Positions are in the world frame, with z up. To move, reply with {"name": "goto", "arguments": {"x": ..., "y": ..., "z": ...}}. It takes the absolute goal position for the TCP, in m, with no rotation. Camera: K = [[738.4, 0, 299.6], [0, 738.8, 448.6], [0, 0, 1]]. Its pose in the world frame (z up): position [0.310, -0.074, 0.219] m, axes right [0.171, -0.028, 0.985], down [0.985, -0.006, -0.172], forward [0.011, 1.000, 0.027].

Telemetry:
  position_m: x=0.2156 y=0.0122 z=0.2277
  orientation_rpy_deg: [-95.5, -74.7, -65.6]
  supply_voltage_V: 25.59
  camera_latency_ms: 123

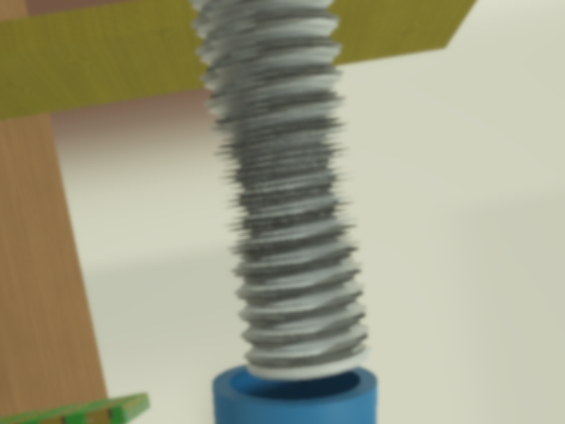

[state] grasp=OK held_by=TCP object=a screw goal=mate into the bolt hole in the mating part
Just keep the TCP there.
{"name": "goto", "arguments": {"x": 0.2156, "y": 0.0122, "z": 0.2277}}
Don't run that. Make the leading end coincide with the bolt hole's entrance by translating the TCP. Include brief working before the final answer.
Now at x=0.2156 y=0.0122 z=0.2277
Move by x=0.0020 y=0.0014 z=-0.0025
x: 0.2156 + 0.0020 = 0.2176
y: 0.0122 + 0.0014 = 0.0136
z: 0.2277 - 0.0025 = 0.2252
=> {"name": "goto", "arguments": {"x": 0.2176, "y": 0.0136, "z": 0.2252}}
